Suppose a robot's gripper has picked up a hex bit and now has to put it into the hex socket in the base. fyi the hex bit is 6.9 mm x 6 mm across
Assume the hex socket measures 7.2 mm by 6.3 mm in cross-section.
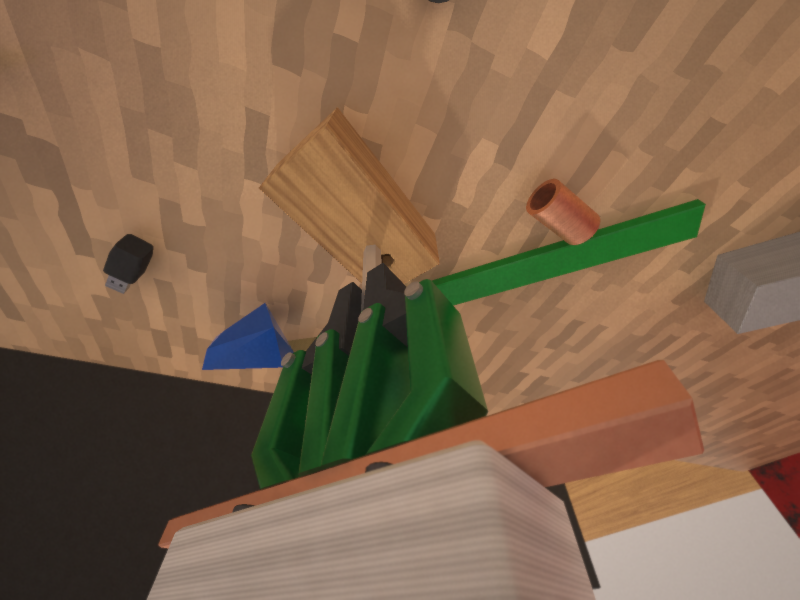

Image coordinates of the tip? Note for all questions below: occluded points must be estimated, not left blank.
(372, 250)
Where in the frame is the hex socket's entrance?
(385, 261)
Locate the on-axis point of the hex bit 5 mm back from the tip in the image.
(372, 258)
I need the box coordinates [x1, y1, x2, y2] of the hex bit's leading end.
[365, 244, 379, 255]
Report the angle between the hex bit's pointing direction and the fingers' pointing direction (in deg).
6°
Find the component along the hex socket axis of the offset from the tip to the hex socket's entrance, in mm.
1.4 mm
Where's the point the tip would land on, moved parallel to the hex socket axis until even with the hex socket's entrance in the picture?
(372, 248)
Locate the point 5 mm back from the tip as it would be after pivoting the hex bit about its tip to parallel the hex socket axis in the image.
(371, 257)
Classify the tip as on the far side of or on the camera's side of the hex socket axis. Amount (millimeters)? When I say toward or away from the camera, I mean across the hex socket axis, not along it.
camera's side, 5.6 mm
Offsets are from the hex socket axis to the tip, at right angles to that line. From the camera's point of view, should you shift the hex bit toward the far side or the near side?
The far side
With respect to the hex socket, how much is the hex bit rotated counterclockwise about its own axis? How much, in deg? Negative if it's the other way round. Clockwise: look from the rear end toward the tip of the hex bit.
0
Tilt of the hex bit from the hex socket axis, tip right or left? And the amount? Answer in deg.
left, 3°
